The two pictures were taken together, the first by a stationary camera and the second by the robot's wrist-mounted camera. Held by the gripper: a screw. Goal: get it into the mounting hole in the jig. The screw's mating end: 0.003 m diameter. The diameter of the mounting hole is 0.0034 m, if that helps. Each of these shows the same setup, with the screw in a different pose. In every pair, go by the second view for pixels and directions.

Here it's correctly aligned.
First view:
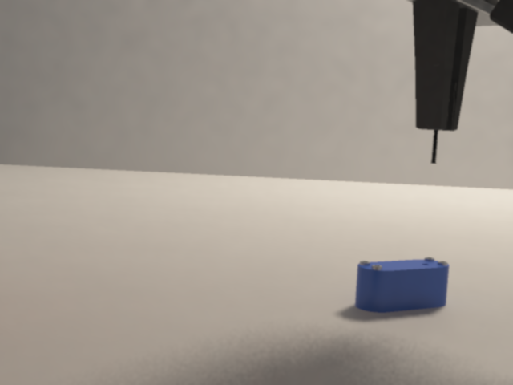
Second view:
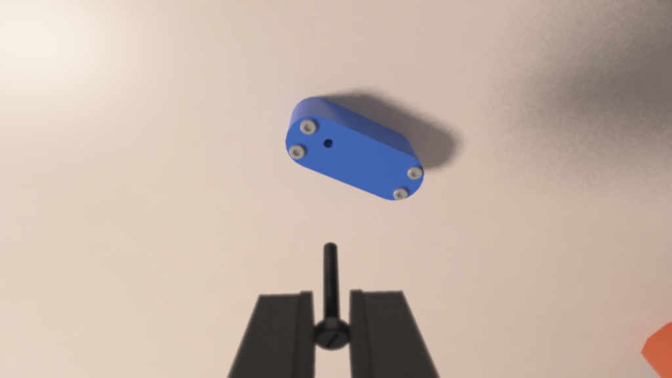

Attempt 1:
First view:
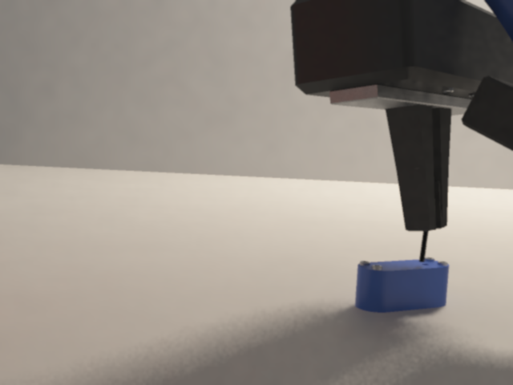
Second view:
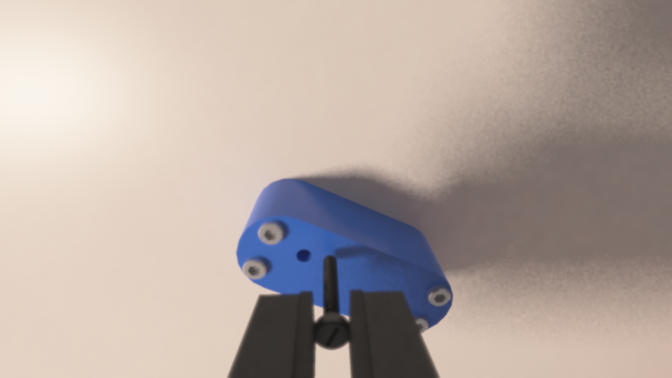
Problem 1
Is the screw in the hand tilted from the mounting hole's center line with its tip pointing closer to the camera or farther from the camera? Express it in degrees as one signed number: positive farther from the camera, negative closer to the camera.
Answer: 3.6
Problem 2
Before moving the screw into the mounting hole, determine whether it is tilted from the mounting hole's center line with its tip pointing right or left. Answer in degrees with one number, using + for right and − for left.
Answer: -0.1
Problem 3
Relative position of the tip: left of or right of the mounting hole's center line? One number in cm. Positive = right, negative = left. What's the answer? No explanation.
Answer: 0.56
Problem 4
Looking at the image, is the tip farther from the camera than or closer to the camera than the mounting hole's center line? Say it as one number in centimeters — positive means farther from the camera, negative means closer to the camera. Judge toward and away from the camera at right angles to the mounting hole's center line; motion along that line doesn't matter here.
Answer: -0.06
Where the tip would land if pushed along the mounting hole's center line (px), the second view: [329, 254]
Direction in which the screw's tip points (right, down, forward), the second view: [-0.04, -0.34, 0.94]
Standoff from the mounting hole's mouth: 0.22 cm
